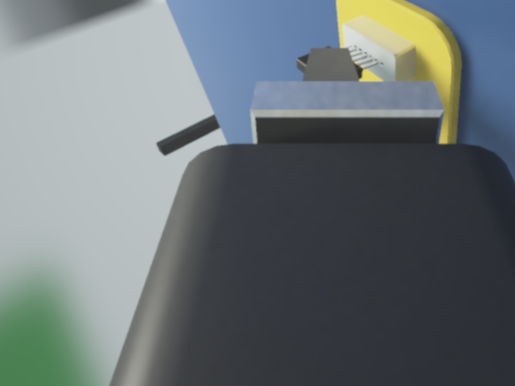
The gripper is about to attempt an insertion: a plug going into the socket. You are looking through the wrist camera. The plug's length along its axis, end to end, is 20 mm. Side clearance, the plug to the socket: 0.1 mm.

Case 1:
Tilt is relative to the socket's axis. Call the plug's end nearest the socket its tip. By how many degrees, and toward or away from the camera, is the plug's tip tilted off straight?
6 degrees, away from the camera.
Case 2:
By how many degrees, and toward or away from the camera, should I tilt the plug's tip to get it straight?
6 degrees, toward the camera.
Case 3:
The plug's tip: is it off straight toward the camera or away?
Away, by 6°.
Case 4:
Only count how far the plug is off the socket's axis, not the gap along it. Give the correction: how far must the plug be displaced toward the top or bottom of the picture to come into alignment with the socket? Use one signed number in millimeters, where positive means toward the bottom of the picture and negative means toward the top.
+1.0 mm
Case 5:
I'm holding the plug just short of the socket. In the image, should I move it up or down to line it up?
down
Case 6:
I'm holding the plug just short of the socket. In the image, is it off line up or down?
up
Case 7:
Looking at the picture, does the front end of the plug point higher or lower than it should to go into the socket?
lower
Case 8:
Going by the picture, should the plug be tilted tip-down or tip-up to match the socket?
tip-up
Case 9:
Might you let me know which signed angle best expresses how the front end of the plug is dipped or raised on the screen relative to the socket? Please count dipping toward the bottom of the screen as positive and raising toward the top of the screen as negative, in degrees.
+4°
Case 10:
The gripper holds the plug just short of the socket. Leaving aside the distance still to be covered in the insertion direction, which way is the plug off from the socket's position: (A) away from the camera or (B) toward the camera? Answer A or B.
A
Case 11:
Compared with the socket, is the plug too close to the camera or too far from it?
Too far
